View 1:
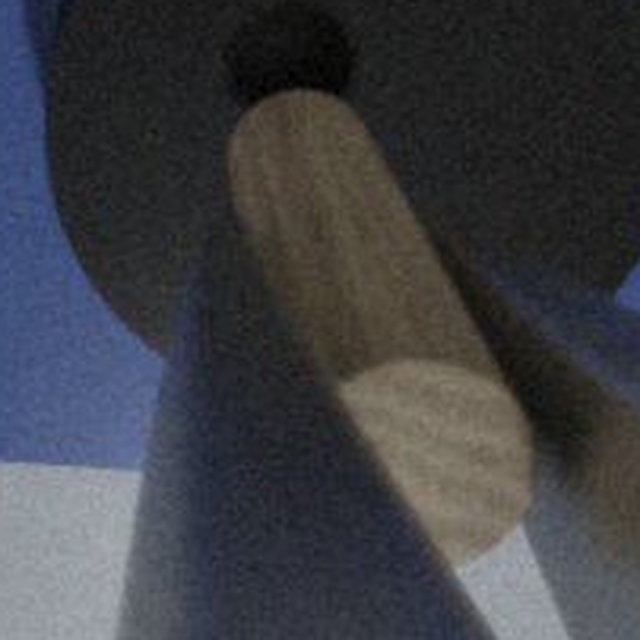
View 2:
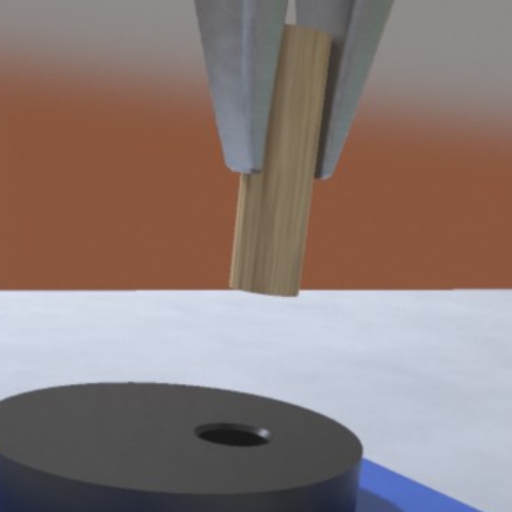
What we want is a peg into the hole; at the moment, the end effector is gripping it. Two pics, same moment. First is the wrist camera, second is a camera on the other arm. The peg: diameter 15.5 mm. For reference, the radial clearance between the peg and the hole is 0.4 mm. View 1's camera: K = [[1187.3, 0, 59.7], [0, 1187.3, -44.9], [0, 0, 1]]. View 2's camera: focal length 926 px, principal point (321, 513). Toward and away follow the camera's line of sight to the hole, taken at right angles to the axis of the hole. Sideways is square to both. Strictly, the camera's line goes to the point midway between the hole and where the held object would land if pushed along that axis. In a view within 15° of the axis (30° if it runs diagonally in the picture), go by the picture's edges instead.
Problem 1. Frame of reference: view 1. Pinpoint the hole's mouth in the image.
(294, 67)
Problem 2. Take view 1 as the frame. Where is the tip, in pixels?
(300, 159)
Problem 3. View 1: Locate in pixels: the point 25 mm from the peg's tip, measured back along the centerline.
(340, 268)
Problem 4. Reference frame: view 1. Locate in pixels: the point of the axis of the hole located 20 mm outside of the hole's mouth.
(323, 119)
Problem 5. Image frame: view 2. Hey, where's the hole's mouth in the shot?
(233, 434)
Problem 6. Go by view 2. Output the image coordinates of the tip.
(264, 290)
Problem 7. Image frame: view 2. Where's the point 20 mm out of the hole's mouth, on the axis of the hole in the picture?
(240, 349)
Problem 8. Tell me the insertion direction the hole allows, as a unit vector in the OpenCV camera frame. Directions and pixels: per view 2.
[-0.11, 0.93, 0.35]
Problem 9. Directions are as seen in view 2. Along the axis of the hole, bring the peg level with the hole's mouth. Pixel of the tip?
(251, 432)
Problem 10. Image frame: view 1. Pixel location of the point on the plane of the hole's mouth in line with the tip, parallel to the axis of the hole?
(256, 65)
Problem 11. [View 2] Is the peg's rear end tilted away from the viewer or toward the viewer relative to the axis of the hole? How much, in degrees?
1° away
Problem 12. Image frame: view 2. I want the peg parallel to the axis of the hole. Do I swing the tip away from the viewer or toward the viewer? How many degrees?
1° away
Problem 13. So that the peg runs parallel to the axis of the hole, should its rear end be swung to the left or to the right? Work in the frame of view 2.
left
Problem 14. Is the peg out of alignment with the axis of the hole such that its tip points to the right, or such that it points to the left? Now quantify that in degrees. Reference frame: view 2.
2° left
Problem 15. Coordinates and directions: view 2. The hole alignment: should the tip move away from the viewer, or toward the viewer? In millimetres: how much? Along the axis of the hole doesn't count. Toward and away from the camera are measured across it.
3.1 mm toward
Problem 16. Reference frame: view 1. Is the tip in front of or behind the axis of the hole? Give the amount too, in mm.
2.6 mm in front
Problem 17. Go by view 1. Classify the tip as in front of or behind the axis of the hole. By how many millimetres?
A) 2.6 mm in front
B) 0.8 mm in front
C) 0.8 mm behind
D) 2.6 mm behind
A
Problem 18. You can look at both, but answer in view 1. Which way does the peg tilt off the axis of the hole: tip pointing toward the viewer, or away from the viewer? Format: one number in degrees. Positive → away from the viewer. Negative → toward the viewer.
1
